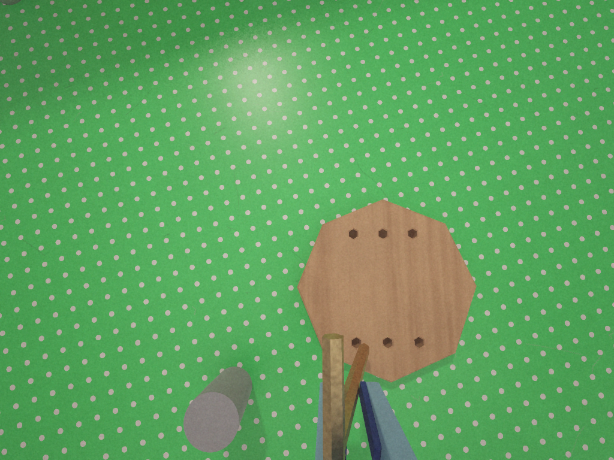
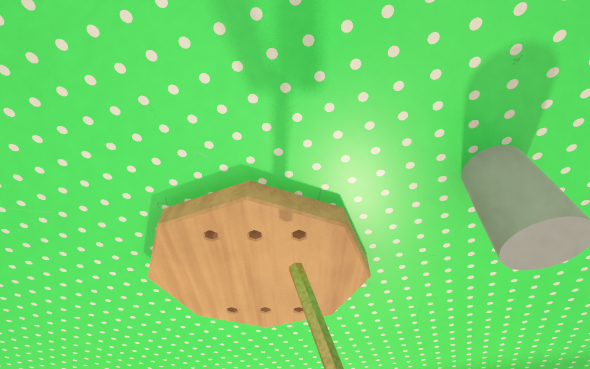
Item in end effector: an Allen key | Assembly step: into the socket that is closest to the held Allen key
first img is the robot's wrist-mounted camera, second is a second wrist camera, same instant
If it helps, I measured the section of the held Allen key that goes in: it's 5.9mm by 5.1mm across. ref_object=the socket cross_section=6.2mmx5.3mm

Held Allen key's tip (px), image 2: (295, 266)
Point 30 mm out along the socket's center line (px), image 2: (299, 303)
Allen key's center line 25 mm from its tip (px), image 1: (358, 366)
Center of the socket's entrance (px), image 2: (299, 235)
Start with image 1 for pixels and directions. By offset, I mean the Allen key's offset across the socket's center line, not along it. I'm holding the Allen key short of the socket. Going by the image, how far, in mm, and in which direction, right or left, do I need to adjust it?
1.6 mm, left
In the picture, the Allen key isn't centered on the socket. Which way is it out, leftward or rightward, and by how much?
Rightward, 1.6 mm
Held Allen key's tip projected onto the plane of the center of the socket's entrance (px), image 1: (359, 340)
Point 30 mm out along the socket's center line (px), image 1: (368, 362)
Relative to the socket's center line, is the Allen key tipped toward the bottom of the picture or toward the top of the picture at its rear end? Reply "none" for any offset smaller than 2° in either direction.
none
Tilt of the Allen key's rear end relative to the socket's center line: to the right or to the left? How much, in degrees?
17.7° left
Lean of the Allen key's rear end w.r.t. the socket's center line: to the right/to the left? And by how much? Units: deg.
17.7° left
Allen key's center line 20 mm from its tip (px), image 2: (312, 313)
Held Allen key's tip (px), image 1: (364, 348)
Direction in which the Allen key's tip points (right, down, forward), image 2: [-0.30, -0.63, 0.72]
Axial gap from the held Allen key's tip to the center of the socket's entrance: 14.0 mm
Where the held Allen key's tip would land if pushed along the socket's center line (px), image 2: (295, 237)
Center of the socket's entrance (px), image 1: (356, 343)
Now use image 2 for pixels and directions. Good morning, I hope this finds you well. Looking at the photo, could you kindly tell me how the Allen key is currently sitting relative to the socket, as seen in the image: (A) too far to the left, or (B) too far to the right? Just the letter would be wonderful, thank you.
A
